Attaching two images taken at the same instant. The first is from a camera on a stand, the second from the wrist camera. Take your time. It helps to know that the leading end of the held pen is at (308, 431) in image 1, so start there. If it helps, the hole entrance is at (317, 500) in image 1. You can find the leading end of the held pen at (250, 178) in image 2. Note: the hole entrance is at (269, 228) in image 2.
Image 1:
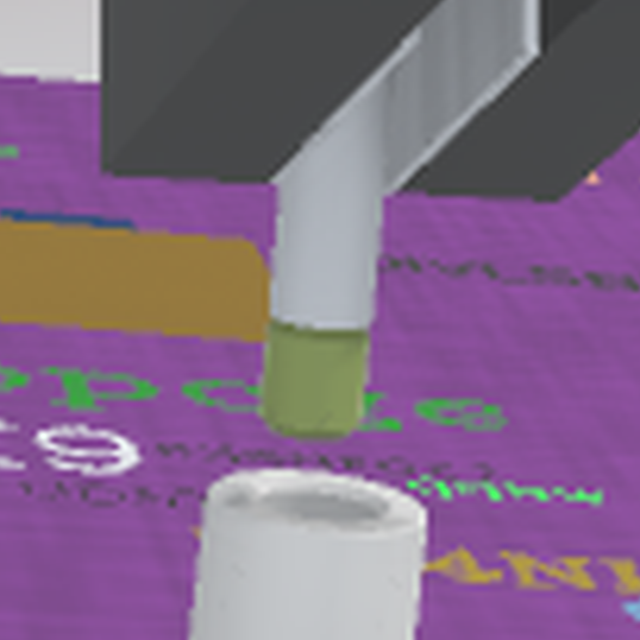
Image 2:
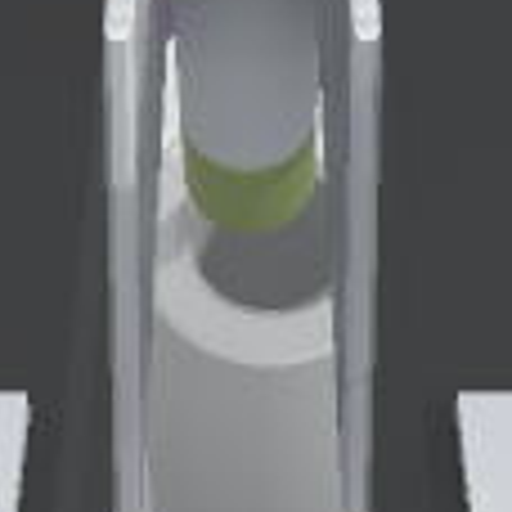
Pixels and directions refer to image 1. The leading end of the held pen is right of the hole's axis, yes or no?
no
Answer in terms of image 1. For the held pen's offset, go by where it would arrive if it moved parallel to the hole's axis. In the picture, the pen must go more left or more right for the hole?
More right
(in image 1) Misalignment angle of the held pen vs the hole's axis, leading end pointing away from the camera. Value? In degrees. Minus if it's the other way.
-0.5
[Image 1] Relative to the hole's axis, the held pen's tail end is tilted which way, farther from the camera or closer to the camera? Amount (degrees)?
0.5 degrees farther
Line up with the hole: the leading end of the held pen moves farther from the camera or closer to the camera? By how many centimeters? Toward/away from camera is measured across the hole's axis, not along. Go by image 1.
0.04 cm closer
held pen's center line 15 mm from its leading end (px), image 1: (327, 236)
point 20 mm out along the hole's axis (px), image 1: (348, 242)
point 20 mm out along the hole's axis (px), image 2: (272, 68)
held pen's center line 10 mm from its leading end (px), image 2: (248, 96)
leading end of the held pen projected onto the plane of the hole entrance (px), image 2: (250, 216)
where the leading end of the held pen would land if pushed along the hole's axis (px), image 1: (301, 496)
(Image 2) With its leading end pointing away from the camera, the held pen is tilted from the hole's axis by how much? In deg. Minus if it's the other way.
-0.7
